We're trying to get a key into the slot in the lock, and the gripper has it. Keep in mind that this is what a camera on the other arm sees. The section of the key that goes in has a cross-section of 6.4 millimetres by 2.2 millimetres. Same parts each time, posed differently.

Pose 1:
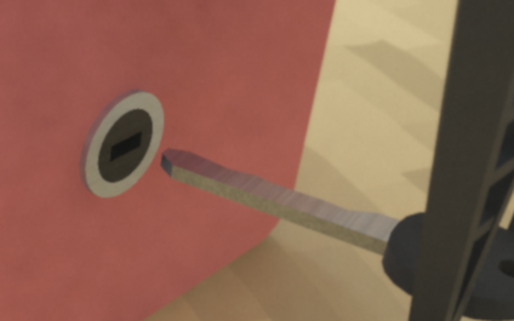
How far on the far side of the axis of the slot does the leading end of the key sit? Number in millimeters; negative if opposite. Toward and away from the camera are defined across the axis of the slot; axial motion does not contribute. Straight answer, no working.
0
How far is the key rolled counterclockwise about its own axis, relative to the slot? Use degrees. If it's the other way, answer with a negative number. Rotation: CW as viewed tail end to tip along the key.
-3
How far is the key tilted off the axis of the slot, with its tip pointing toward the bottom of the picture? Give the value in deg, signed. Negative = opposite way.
+7
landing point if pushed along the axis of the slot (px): (128, 138)

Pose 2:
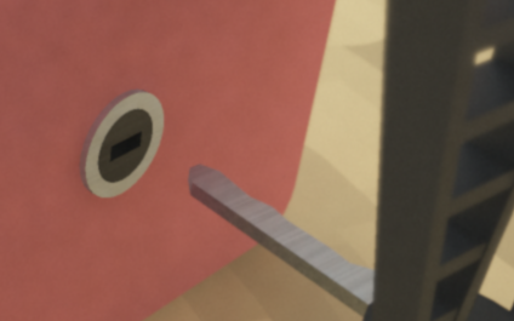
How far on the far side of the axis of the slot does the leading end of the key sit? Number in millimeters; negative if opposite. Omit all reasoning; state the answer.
-1
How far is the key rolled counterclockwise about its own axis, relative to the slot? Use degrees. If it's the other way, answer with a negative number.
0
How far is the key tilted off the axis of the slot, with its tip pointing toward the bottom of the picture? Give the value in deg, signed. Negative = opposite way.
-6
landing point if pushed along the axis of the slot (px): (126, 137)

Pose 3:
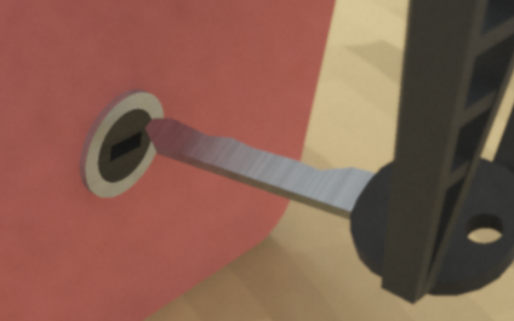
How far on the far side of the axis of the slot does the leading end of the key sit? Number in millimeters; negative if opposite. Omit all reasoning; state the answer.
-2
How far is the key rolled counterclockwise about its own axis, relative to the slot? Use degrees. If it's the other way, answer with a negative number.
+28
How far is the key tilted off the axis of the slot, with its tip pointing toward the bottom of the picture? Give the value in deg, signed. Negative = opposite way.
+7
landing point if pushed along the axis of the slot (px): (130, 118)

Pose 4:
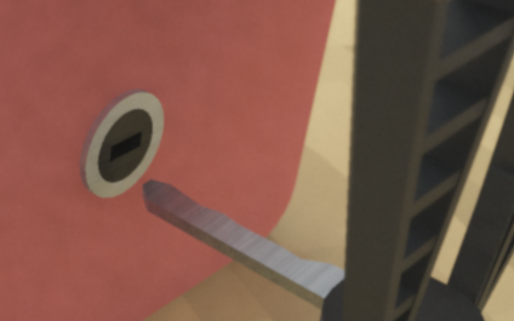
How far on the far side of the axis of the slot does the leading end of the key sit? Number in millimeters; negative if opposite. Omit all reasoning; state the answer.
+4
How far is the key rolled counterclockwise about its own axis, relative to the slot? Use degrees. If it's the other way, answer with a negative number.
+6
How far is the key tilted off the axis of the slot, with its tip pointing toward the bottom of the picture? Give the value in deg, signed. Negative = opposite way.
0
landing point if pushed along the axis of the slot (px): (125, 176)

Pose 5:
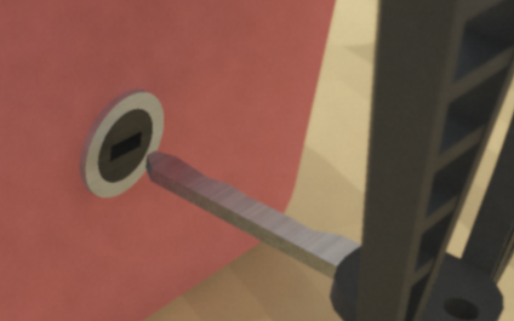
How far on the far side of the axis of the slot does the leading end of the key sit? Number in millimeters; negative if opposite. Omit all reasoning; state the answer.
0
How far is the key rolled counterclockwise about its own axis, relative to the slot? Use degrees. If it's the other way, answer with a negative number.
0
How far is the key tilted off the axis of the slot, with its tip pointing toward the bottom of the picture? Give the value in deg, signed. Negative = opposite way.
0
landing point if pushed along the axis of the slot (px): (125, 146)
